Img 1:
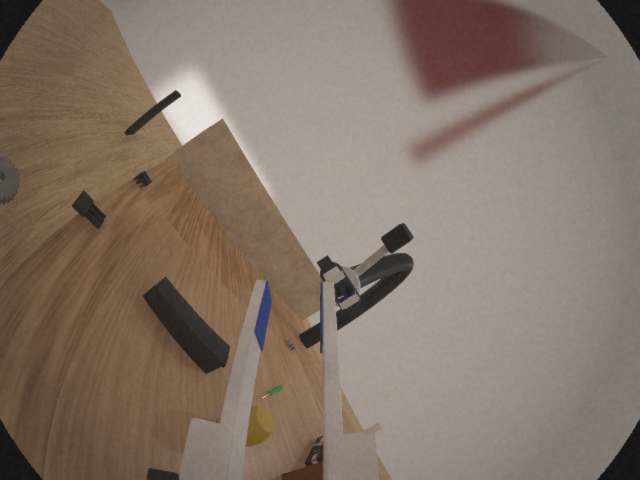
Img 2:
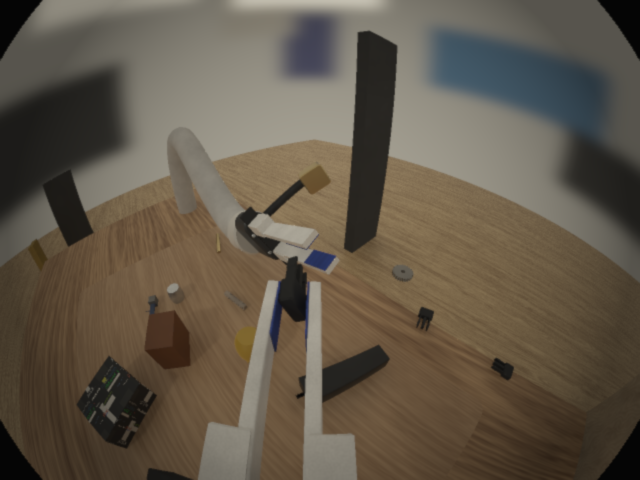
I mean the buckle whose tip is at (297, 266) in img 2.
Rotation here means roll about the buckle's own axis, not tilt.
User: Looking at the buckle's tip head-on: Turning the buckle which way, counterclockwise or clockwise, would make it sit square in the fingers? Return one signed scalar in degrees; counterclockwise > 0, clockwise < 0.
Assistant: 22

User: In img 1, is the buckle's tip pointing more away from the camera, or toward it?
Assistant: toward
